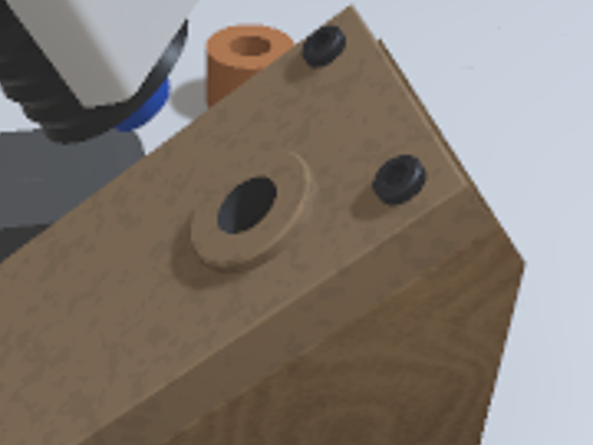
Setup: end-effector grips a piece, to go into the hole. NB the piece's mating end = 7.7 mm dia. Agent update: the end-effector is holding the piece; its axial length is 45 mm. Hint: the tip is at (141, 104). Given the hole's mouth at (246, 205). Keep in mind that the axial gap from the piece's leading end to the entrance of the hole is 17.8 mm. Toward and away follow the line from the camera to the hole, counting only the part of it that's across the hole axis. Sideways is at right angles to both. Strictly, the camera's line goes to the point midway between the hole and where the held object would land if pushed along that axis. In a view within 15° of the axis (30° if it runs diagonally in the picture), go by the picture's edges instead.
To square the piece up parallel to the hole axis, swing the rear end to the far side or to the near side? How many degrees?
0°
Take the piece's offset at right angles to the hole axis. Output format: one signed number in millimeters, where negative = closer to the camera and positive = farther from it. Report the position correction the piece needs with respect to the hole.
-1.3
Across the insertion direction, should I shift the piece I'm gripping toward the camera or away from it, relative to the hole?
I should shift it toward the camera.
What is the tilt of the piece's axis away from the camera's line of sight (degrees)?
61°
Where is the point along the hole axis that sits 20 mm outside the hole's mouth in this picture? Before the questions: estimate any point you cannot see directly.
(141, 87)
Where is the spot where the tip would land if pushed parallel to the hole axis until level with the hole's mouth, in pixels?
(235, 206)
